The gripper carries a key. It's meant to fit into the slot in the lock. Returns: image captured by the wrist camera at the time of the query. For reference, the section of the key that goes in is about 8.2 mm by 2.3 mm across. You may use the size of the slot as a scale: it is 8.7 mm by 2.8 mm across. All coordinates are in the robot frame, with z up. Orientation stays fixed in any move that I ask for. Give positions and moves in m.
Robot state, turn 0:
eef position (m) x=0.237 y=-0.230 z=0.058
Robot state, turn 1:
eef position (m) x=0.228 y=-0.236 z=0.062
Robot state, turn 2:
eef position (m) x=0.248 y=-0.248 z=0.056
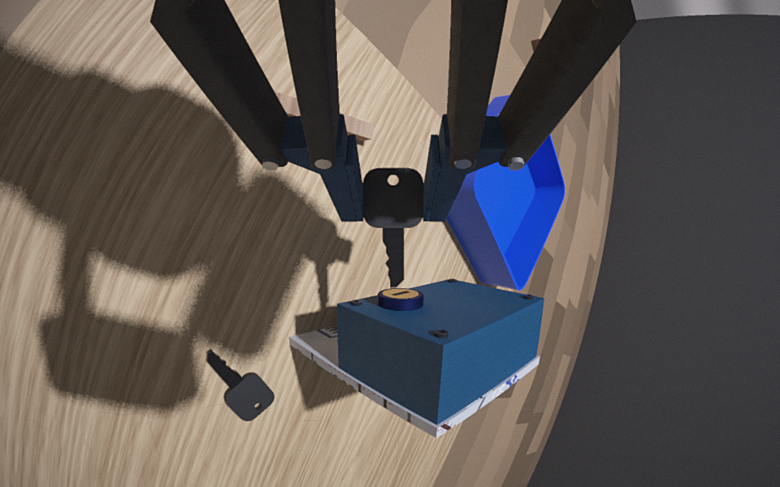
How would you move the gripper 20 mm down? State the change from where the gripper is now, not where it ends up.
x=0.000 y=0.000 z=-0.020
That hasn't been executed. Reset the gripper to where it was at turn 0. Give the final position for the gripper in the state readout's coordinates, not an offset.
x=0.237 y=-0.230 z=0.058
